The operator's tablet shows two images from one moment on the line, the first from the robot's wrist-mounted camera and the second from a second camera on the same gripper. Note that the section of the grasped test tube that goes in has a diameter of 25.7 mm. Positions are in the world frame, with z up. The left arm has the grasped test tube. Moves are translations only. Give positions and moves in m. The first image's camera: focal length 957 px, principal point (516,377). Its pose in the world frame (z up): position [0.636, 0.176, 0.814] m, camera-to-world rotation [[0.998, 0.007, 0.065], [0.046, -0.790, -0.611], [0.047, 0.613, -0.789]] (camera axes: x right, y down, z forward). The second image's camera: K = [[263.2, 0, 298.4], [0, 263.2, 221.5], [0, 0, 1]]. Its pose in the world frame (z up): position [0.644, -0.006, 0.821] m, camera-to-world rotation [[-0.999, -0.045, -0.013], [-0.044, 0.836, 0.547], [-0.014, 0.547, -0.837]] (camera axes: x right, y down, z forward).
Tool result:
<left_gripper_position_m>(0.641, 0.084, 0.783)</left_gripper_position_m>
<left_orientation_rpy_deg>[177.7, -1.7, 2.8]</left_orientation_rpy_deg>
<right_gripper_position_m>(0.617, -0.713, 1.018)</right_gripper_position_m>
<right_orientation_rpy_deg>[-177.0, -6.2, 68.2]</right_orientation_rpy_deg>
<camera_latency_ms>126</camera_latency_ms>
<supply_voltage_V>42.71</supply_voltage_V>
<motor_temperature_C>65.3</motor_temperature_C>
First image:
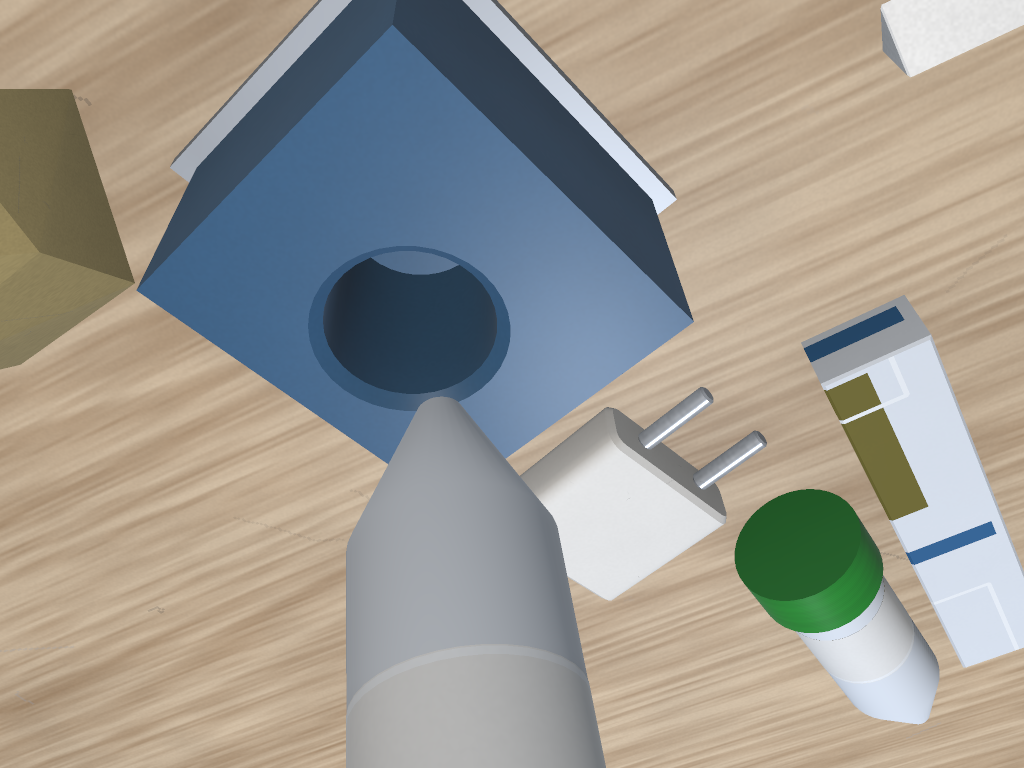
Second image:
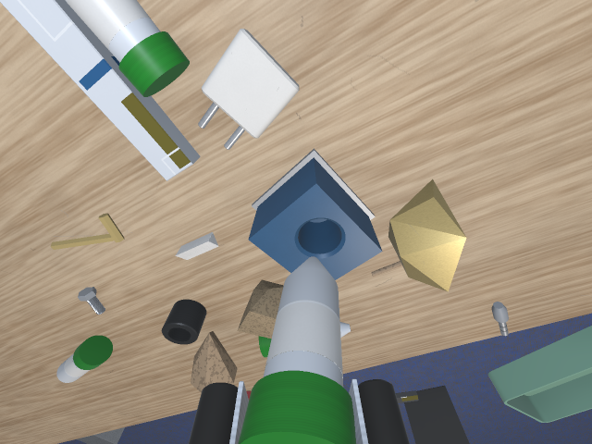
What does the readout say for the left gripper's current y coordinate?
0.084 m
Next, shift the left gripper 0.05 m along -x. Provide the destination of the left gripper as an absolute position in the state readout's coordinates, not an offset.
(0.591, 0.084, 0.783)
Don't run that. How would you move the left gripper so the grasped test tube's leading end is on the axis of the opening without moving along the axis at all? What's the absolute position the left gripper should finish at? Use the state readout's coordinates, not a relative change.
(0.636, 0.083, 0.783)
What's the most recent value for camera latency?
126 ms
